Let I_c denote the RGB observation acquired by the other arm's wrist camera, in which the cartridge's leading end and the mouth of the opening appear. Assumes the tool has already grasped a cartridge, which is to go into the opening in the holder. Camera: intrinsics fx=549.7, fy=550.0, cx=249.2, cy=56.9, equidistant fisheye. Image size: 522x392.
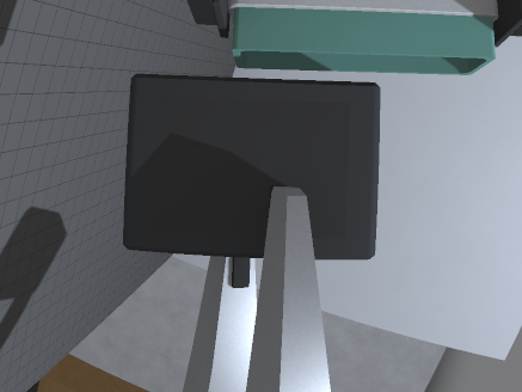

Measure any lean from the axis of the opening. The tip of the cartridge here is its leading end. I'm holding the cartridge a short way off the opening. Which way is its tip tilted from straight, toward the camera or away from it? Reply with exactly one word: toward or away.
toward
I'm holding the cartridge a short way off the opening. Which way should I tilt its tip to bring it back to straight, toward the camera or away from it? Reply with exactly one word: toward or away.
away
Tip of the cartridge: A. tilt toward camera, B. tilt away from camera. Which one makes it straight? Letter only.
B
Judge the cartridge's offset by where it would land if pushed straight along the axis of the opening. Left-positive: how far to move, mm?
-25.9 mm
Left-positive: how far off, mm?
25.9 mm
